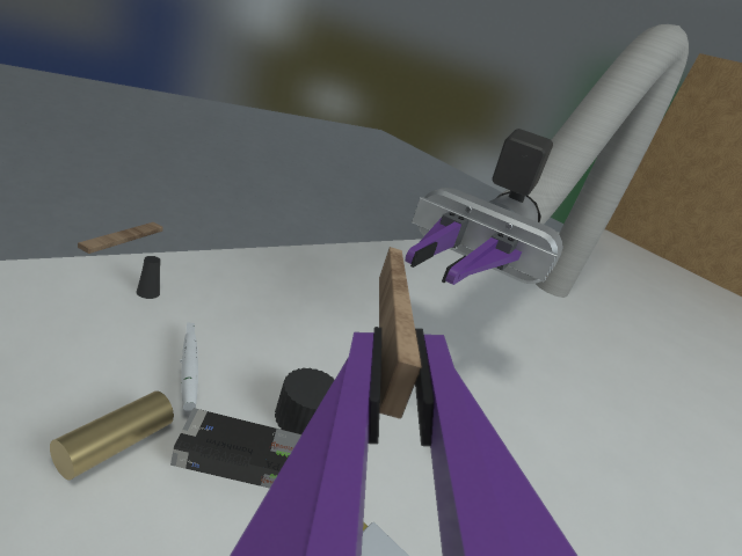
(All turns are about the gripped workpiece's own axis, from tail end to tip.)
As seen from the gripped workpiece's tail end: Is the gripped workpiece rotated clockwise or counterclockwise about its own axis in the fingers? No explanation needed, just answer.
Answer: Clockwise

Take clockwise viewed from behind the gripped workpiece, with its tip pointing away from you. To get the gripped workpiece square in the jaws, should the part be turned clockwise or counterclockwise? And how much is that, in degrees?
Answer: 16.2° counterclockwise

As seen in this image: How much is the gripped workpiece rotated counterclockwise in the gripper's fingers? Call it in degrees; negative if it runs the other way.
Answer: -16.2
